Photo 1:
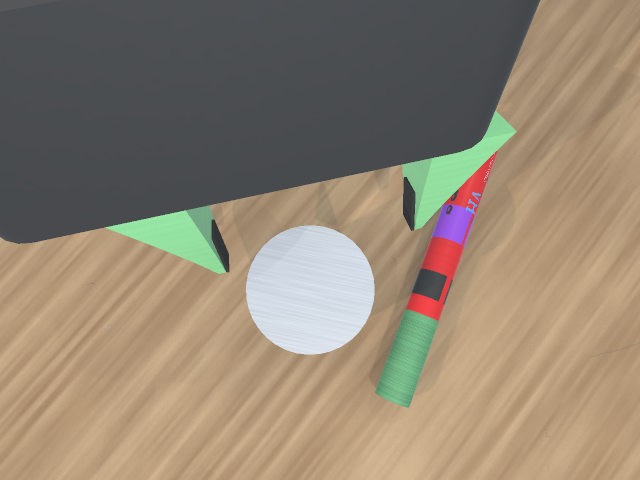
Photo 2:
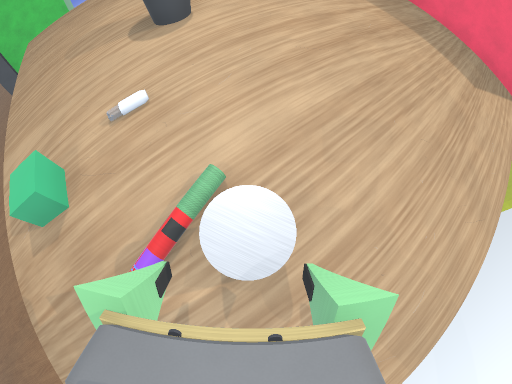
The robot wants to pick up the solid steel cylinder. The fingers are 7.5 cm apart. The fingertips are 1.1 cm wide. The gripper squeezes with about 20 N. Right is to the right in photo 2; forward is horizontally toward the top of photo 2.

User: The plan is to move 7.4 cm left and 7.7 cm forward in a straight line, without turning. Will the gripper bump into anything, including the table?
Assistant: Yes.
